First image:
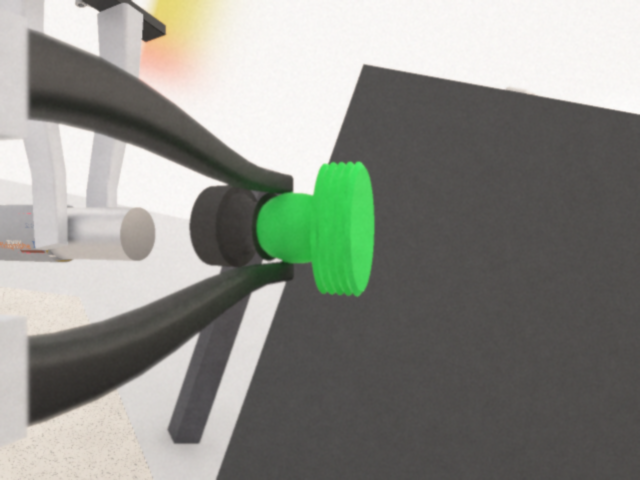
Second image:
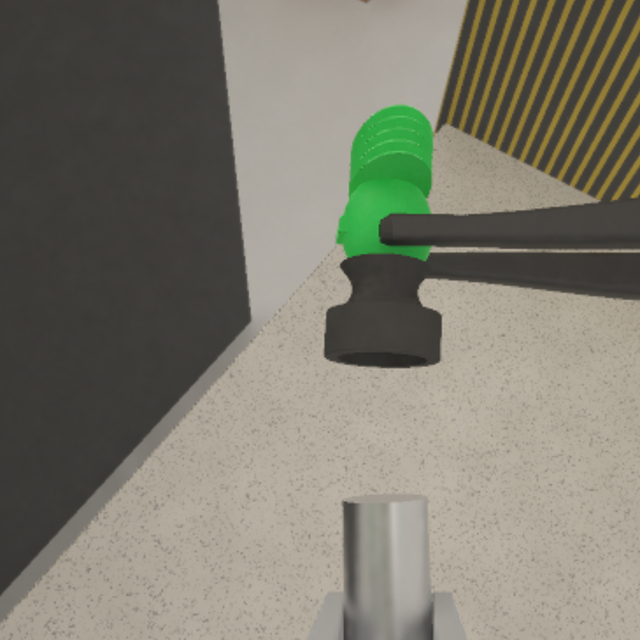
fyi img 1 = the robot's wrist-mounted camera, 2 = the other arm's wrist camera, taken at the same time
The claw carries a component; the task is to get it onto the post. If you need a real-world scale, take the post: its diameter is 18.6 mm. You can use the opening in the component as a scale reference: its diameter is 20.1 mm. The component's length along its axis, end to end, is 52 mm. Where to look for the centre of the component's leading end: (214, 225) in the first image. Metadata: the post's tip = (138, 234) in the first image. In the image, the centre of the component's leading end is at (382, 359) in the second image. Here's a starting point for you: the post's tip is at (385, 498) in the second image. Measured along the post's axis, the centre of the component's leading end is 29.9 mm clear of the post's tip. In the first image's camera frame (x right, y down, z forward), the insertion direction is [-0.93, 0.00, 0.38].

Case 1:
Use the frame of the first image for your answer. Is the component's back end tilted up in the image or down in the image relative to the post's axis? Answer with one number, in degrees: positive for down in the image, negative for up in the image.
1.1

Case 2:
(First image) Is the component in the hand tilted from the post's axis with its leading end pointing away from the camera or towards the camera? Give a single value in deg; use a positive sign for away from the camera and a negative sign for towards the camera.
3.8

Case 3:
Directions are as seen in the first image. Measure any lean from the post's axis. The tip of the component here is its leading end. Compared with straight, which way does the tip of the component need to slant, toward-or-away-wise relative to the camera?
Toward the camera
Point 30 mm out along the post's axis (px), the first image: (213, 234)
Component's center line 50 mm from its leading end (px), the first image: (356, 229)
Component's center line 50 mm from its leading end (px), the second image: (390, 154)
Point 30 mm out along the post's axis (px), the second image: (381, 361)
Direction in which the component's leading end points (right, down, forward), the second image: [-0.03, 0.98, -0.21]
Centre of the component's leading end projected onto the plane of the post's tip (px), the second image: (385, 499)
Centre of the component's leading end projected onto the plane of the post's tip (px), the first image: (138, 225)
